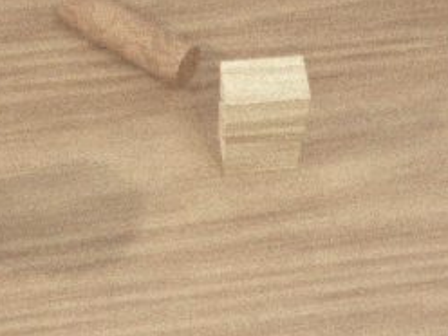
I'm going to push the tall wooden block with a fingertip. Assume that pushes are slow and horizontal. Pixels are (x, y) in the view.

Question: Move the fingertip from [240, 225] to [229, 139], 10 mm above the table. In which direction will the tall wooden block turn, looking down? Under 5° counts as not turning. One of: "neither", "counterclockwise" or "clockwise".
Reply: clockwise

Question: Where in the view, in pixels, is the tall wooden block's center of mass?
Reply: [260, 118]
